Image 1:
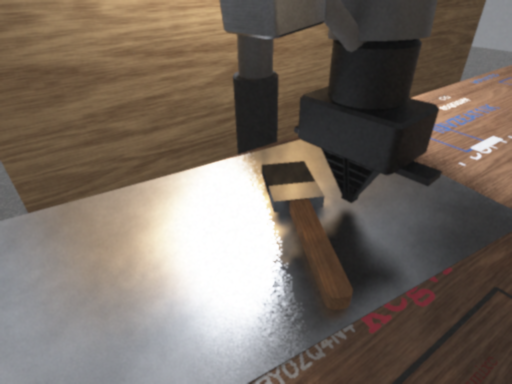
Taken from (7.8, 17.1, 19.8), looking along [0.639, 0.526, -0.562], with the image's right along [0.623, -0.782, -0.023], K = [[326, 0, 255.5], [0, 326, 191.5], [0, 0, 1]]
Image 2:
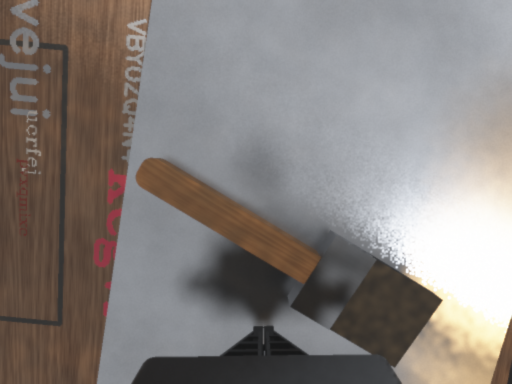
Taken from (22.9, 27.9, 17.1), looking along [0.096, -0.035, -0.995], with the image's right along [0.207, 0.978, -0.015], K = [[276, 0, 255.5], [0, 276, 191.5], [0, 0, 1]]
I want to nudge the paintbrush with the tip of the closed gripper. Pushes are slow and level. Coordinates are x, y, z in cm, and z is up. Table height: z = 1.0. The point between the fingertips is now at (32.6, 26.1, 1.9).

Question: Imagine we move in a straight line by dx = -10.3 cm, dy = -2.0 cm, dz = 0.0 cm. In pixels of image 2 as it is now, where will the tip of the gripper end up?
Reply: (189, 167)

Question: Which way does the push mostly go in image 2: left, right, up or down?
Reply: up

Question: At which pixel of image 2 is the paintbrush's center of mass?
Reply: (309, 266)

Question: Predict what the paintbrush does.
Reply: It slides, and turns clockwise by about 15° (seen from above).

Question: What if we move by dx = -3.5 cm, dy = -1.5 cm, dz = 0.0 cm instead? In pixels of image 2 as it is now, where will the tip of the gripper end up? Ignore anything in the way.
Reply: (224, 283)

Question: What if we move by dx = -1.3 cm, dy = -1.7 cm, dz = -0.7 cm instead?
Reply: (231, 312)

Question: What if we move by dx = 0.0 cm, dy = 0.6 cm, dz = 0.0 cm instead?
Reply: (274, 332)
